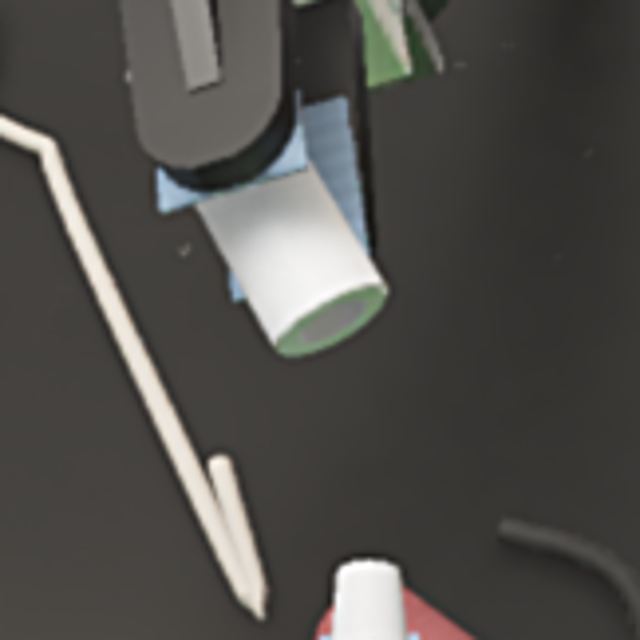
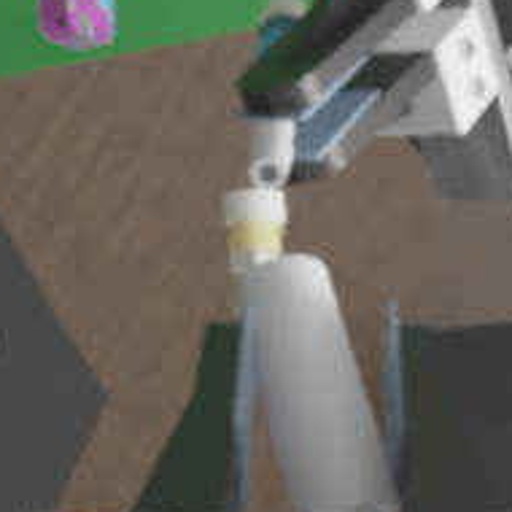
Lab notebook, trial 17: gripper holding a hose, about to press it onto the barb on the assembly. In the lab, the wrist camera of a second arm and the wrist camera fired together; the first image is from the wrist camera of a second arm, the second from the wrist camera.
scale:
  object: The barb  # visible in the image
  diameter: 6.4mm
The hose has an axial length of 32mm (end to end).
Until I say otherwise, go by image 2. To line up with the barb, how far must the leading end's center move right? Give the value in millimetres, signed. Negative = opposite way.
-2.8

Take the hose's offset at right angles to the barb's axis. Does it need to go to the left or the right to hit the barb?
left

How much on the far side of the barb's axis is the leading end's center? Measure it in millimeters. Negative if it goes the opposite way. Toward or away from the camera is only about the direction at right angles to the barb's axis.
1.9

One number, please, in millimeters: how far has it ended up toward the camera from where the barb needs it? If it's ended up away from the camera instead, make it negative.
-1.9 mm

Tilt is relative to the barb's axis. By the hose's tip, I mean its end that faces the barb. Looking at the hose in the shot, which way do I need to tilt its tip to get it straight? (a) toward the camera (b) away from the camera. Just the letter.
b

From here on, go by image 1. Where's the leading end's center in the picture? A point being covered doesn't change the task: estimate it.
[332, 321]

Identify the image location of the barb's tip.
[368, 572]

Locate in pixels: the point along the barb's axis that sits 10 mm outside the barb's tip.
[367, 464]

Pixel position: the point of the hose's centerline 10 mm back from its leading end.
[281, 232]

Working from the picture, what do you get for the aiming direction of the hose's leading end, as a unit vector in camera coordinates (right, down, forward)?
[0.48, 0.76, -0.43]

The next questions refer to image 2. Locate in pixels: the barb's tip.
[267, 174]

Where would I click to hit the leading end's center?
[279, 280]

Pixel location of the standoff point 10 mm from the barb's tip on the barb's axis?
[263, 210]

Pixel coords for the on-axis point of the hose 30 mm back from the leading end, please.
[347, 507]

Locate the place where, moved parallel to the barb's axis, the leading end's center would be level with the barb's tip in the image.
[286, 187]

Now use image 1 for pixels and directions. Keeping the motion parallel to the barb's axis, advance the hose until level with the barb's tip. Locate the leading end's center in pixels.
[334, 565]

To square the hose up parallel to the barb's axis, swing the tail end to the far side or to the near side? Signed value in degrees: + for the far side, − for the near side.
8
